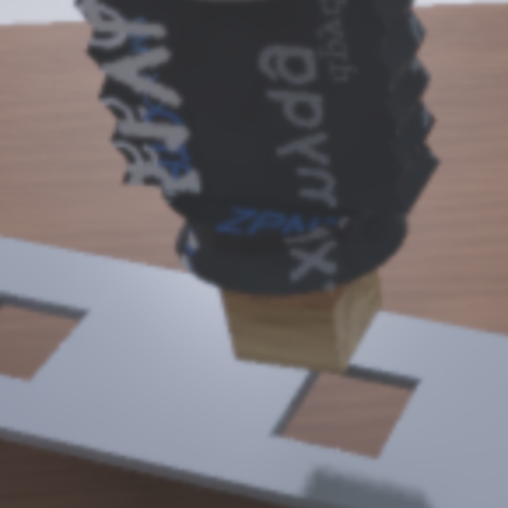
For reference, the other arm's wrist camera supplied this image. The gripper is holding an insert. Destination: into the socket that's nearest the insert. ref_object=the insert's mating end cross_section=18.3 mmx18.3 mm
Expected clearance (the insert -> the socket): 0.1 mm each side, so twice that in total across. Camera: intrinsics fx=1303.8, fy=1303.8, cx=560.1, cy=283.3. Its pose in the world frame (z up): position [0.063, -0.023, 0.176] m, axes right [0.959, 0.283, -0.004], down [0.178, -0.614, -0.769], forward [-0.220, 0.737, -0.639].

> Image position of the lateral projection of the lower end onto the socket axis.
(338, 346)

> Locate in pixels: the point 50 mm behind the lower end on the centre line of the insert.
(260, 55)

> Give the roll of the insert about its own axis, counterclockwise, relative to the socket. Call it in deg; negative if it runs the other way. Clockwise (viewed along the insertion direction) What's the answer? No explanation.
3.0

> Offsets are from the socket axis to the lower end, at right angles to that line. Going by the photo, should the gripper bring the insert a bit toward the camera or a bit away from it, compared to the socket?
A bit toward the camera, 3.9 mm.

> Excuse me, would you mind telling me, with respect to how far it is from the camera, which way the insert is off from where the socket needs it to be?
Too far from the camera

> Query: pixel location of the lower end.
(311, 334)

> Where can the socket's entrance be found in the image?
(347, 406)

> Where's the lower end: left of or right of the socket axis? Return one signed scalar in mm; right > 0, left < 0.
-4.0

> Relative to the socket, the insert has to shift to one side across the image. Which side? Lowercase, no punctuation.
right

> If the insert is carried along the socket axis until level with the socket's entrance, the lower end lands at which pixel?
(321, 394)

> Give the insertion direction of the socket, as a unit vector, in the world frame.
[0.00, 0.00, -1.00]

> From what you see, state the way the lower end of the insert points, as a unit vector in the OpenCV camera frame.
[0.03, 0.81, 0.59]

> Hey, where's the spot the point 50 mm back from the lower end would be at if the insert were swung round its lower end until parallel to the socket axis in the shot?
(265, 65)

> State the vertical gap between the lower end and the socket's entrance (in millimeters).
13.7 mm

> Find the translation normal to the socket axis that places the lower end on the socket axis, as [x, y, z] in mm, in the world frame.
[5.4, -1.4, 0.0]

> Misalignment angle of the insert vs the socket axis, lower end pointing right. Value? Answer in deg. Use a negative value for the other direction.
0.7

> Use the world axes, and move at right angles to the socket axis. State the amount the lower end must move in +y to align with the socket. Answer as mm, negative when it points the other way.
-1.4

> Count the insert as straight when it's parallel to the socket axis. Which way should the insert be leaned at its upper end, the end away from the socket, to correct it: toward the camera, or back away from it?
Toward the camera

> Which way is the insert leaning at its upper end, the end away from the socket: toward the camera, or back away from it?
Back away from it
